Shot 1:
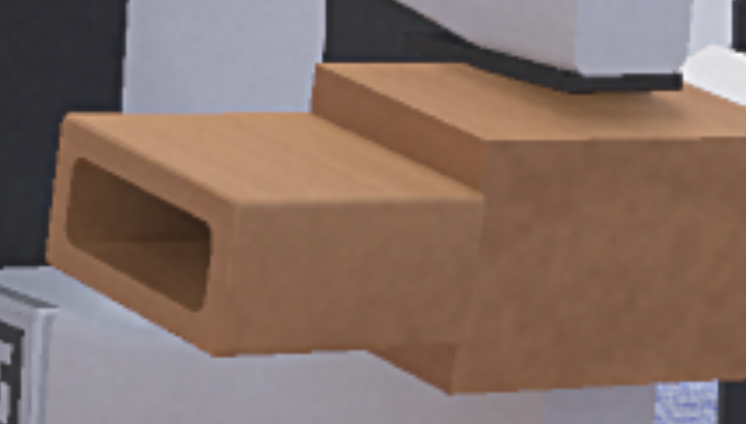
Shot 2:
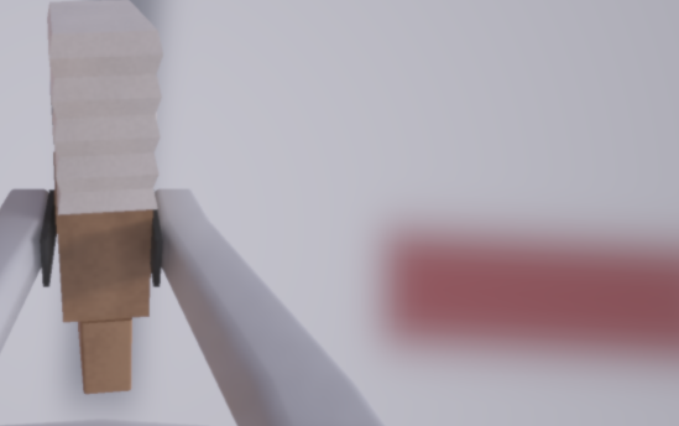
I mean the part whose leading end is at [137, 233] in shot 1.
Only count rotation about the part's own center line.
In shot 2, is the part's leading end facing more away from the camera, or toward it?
Away
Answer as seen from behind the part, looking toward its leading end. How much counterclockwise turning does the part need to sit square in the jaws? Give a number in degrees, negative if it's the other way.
-5
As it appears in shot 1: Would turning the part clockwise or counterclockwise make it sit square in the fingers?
Counterclockwise
